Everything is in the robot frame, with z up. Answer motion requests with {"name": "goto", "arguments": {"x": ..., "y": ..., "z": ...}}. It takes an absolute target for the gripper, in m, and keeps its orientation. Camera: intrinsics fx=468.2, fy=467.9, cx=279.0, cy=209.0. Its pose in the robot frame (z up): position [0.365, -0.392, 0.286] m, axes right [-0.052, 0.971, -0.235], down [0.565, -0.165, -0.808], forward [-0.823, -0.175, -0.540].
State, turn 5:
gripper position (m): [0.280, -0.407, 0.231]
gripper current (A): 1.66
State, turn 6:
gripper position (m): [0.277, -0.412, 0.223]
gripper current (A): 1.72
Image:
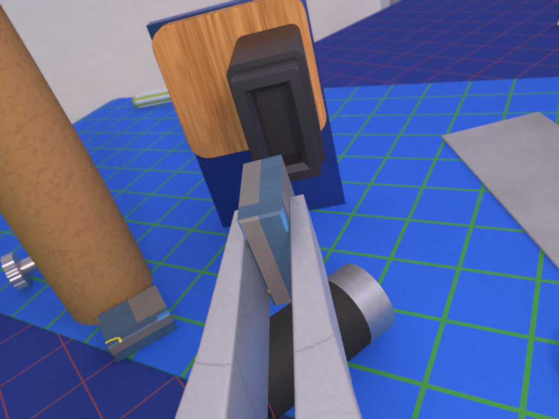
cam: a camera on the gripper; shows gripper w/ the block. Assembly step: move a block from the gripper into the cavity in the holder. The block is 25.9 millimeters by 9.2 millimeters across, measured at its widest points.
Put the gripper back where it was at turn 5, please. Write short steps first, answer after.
Now at [0.277, -0.412, 0.223]
Move by [0.003, 0.005, 0.008]
x: 0.277 + 0.003 = 0.280
y: -0.412 + 0.005 = -0.407
z: 0.223 + 0.008 = 0.231
=> {"name": "goto", "arguments": {"x": 0.280, "y": -0.407, "z": 0.231}}

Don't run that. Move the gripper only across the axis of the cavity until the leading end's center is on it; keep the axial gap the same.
{"name": "goto", "arguments": {"x": 0.277, "y": -0.412, "z": 0.222}}

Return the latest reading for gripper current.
1.72 A
